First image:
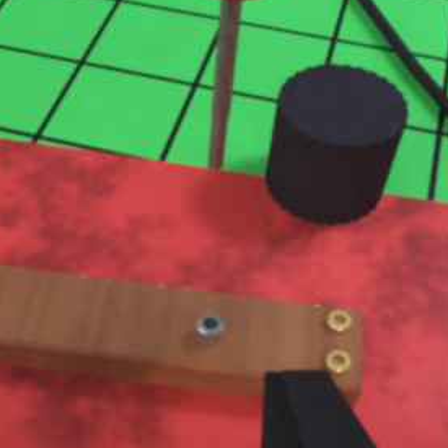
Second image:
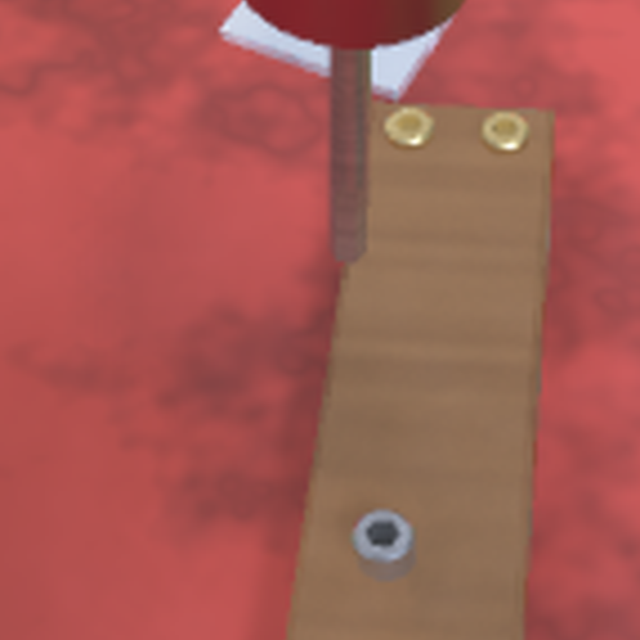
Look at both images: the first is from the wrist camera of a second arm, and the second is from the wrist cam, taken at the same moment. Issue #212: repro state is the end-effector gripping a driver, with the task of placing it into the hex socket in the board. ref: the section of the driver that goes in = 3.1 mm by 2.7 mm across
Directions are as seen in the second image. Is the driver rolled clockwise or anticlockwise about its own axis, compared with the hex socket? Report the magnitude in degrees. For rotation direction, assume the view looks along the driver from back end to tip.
Unclear from this view: somewhere between 13.0 degrees clockwise and 20.0 degrees anticlockwise. A closer look or another angle would help.
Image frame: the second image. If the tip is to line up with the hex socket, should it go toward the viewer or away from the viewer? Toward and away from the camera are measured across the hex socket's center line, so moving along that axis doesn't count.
Toward
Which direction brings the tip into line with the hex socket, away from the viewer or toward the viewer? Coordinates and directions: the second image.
Toward
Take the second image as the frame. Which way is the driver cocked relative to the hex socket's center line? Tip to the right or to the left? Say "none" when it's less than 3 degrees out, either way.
Left
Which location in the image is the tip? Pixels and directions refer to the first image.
(215, 165)
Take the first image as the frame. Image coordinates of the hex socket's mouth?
(210, 323)
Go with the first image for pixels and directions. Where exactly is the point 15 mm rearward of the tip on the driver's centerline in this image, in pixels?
(223, 86)
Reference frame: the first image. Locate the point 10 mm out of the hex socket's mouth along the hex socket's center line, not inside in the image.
(213, 294)
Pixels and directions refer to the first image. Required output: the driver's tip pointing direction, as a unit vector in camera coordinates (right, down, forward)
[-0.03, 0.65, 0.76]
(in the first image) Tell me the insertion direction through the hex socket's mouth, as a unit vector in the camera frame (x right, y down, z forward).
[-0.02, 0.58, 0.81]
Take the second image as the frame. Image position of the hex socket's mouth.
(382, 533)
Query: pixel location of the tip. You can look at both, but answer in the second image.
(347, 250)
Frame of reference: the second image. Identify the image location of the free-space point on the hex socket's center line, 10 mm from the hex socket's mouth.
(375, 483)
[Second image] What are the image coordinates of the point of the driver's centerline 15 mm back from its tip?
(349, 134)
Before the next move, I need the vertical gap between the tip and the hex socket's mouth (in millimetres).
44.5 mm
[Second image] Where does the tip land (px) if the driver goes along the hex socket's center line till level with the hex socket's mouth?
(384, 516)
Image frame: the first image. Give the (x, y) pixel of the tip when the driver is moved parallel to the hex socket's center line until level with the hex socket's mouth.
(201, 322)
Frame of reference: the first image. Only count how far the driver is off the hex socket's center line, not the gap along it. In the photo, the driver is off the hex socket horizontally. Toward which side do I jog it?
The right side
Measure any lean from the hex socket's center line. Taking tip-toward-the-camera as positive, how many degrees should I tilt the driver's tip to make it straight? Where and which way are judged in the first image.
-4.9 degrees
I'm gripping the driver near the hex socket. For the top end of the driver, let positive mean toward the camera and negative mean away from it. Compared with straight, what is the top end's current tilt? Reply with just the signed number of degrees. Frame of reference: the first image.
-4.9
